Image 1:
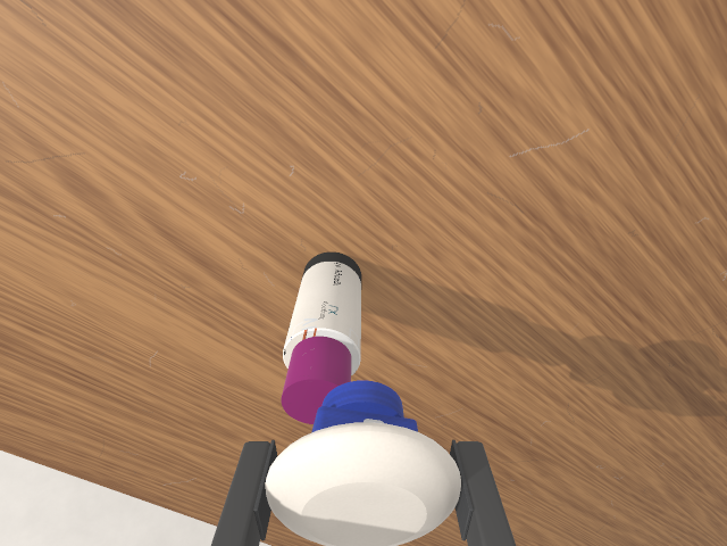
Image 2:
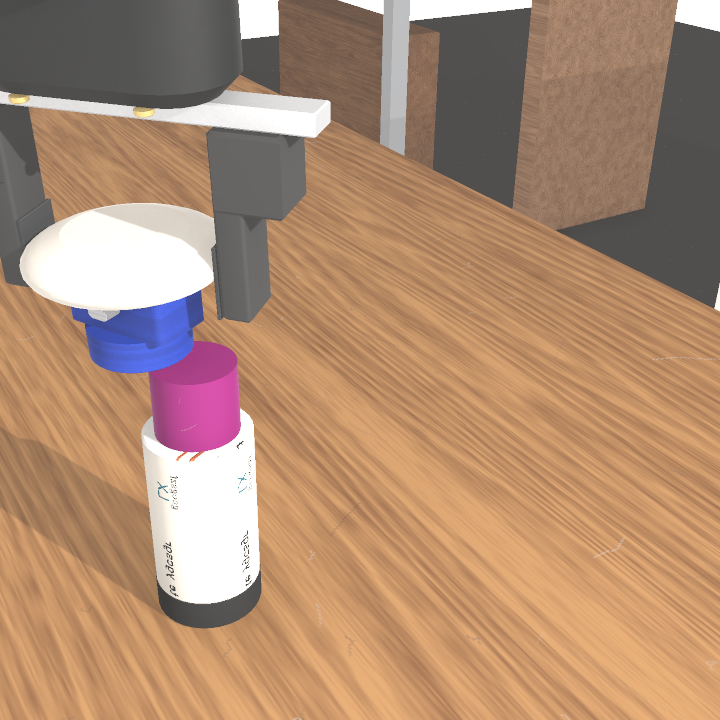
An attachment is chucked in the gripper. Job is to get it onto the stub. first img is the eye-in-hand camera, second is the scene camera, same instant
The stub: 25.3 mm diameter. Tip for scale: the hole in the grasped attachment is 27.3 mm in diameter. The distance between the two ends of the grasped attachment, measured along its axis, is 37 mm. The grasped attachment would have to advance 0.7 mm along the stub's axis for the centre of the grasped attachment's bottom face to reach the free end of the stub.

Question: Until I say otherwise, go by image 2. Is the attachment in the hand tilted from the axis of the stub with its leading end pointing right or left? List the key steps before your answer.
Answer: Leading end at (142, 347)
30 mm back along its center line: (129, 252)
If it were straight, that would be at (132, 251)
The difference has a component of 3.4 px left
At about 3.72 px/mm, that's 3.4 / 3.72 = 0.9 mm
Its rear end leans asin(0.9 / 30) = 2° that way, so its leading end points right
Final answer: Right
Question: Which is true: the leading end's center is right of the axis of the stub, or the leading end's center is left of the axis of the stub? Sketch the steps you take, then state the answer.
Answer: Leading end at (142, 347), stub at (192, 362)
Gap along the axis ≈ 0.7 mm
Pushed straight on, it lands at (142, 349)
Its miss has a component of 48.9 px left
Scale that way ≈ 3.54 px/mm
Offset = 48.9 / 3.54 = 13.8 mm
Final answer: Left
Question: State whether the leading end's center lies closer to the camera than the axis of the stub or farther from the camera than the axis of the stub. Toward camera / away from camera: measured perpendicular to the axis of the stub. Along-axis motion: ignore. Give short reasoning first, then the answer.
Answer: Image 2: leading end at (142, 347), stub at (192, 362)
Image 1: leading end at (362, 408), stub at (315, 403)
Let g be the gap along the axis, d the offset away from image 2's camera, and s the offset to the right in image 2
s ≈ -13.8 mm
In image 2 it looks 5.5 mm out along the axis: 0.87 g + 0.49 d + 0.01 s = 5.5
In image 1 it looks 17.2 mm across the axis (right is positive): 0.62 d - 0.78 s = 17.2
Solving: g = 0.6 mm, d = 10.4 mm
Final answer: Farther
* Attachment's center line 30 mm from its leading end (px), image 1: (363, 492)
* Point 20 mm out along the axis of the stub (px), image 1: (308, 455)
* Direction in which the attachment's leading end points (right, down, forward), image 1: [-0.02, -0.50, 0.87]
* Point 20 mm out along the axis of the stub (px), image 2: (187, 298)
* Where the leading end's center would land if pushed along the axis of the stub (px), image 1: (362, 407)
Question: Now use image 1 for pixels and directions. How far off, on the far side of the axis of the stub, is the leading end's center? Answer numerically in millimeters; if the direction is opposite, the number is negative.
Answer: 0.9
